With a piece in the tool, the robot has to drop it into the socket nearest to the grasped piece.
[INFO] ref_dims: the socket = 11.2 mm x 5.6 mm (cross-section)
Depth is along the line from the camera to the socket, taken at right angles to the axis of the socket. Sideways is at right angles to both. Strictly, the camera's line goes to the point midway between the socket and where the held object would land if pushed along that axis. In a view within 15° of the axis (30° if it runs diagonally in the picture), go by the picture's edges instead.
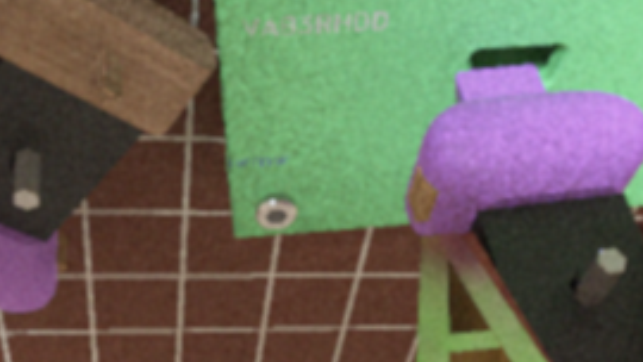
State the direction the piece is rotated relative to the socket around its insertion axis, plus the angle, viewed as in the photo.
clockwise, 4°

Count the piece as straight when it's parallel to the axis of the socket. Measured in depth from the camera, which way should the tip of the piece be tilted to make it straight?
Away from the camera

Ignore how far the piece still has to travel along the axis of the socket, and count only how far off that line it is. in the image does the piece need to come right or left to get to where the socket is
right

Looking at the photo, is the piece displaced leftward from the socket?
Yes
